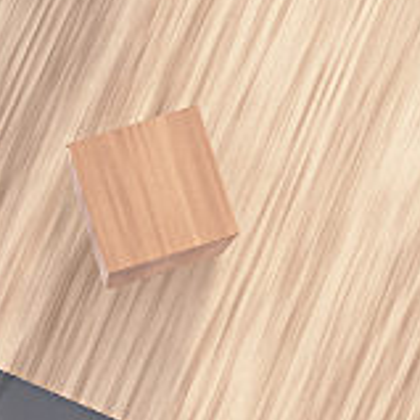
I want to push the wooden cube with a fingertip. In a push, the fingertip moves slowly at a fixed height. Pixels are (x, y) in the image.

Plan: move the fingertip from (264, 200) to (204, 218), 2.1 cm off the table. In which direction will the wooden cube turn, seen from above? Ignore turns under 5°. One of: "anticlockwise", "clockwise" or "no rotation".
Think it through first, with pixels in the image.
In the image, it goes mostly left.
The center of mass is at (149, 202).
The push's line passes below the center of mass.
Pushing left, below the center of mass, turns it clockwise.
Answer: clockwise
